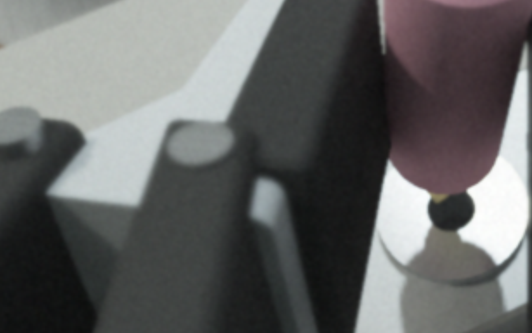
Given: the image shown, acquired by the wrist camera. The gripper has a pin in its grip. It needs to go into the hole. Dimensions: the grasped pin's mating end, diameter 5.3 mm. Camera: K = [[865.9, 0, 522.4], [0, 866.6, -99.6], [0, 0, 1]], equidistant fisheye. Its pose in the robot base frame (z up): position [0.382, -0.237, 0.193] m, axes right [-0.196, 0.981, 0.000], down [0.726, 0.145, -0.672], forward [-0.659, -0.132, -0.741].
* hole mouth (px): (451,208)
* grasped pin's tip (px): (437,200)
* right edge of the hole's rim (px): (476,203)
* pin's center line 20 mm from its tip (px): (443,135)
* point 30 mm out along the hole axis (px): (431,102)
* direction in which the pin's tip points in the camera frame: [-0.12, 0.66, 0.74]
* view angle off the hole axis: 22°
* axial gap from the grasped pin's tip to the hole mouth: 1.9 mm
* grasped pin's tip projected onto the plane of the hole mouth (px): (438,205)
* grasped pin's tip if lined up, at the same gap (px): (450,203)
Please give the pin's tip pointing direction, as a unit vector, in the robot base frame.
[0.02, -0.12, -0.99]
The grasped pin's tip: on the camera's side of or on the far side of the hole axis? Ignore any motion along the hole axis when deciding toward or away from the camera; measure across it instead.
far side
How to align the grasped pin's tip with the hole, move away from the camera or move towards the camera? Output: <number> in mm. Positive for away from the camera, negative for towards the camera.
-0.8
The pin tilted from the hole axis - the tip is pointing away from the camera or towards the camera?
away
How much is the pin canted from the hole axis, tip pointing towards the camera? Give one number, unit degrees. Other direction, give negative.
-2
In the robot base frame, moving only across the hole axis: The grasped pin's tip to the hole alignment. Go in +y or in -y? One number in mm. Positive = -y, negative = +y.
-1.8
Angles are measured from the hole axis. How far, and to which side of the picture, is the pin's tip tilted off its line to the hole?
7° to the left
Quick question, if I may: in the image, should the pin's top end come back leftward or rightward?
It should come back 7° leftward.
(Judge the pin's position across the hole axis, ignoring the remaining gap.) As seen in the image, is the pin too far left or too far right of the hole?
Too far left
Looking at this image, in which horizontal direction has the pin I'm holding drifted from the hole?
To the left.
